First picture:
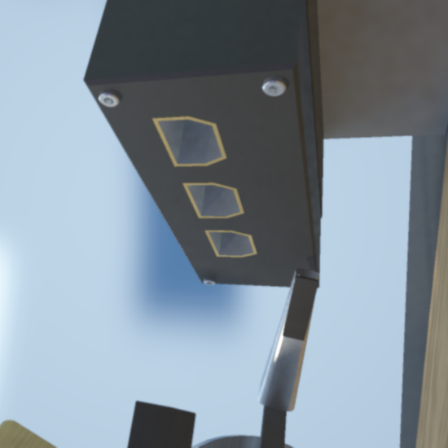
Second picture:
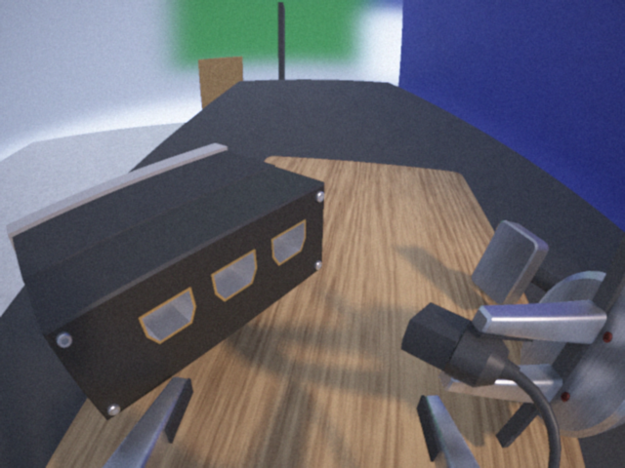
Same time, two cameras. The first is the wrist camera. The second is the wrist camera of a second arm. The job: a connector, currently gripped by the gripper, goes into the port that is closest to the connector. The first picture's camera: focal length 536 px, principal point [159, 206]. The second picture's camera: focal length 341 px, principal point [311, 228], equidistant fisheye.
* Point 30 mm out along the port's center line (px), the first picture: [176, 238]
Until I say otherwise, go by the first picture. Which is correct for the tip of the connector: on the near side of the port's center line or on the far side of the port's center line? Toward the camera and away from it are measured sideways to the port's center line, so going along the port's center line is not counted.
Far side
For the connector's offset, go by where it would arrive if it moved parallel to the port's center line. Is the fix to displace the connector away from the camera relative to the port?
No
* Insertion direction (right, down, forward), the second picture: [-0.77, -0.33, 0.54]
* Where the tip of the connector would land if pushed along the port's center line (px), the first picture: [201, 164]
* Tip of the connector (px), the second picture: [414, 326]
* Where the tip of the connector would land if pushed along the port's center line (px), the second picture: [273, 254]
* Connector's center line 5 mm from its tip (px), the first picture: [161, 432]
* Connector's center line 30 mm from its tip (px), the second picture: [488, 361]
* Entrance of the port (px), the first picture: [192, 142]
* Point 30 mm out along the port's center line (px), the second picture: [342, 269]
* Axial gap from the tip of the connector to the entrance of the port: 70 mm
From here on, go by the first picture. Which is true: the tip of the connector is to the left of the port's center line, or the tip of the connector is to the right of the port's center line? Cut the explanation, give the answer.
Right
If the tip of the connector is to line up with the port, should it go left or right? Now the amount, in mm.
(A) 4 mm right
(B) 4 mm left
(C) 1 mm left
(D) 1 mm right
B
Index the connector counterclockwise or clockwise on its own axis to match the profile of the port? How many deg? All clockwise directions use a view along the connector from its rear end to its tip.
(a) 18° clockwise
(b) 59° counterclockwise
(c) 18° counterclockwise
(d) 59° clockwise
c
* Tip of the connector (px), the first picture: [165, 410]
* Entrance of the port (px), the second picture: [289, 243]
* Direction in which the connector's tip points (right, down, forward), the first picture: [0.17, -0.89, 0.43]
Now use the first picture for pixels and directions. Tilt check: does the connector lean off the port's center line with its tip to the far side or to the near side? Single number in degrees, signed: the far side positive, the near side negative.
-2
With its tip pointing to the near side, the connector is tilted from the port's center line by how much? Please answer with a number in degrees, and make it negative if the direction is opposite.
2
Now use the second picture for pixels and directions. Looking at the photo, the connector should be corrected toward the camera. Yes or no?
No
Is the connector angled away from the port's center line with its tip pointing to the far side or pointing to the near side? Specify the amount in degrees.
Far side, 2°
